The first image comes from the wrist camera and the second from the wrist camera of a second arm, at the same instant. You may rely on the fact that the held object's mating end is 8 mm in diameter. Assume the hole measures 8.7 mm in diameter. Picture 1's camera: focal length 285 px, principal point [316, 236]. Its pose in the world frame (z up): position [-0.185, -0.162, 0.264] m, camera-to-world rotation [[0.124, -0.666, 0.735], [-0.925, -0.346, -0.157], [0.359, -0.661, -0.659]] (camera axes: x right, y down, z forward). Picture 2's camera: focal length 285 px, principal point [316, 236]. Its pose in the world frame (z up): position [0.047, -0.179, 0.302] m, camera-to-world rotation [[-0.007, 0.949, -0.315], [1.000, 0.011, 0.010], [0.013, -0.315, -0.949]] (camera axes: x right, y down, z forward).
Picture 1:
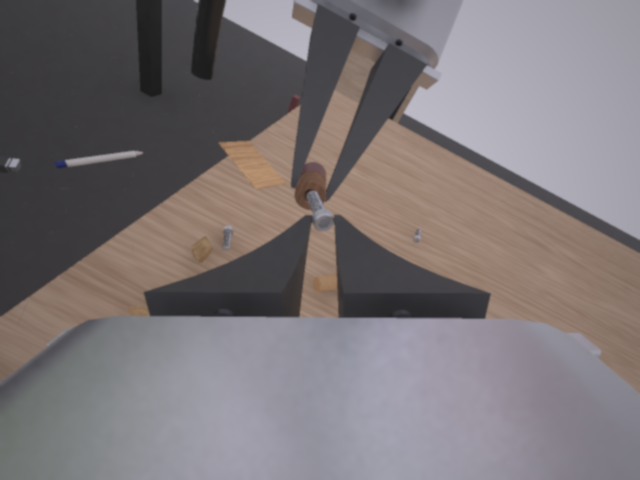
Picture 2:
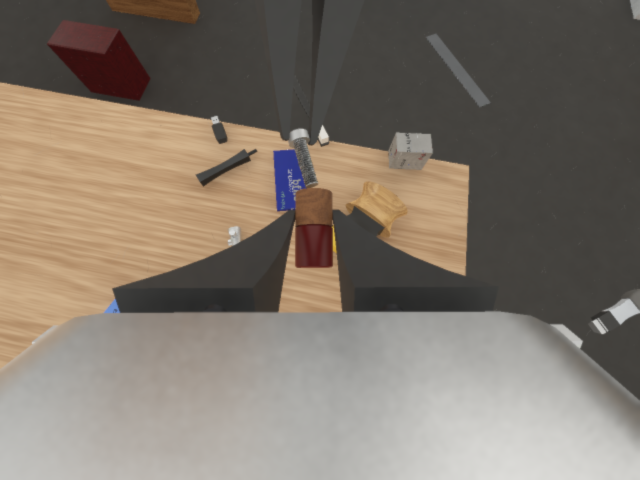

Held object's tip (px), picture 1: [312, 196]
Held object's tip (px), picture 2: [312, 185]
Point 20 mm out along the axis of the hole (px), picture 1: [308, 209]
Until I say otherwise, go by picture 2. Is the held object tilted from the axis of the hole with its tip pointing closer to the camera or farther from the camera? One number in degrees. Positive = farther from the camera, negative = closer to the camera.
0
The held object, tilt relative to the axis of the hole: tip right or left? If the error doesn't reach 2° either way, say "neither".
Right
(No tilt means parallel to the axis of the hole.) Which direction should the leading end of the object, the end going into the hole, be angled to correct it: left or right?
left
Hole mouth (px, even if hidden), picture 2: [313, 192]
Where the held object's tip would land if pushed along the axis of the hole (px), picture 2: [312, 191]
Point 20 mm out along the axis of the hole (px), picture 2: [313, 159]
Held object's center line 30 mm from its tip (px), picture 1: [323, 221]
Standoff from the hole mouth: 4 mm
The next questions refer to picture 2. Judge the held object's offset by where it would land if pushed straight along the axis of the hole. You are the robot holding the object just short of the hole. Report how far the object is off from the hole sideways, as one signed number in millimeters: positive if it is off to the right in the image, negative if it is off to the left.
-1 mm
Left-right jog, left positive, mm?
-1 mm
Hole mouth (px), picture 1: [310, 196]
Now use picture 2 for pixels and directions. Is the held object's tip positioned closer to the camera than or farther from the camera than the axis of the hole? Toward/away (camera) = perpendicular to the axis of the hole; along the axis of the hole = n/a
Closer
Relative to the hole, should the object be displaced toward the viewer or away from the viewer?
Away from the viewer
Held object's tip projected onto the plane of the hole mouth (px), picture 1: [312, 193]
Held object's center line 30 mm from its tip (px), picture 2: [297, 136]
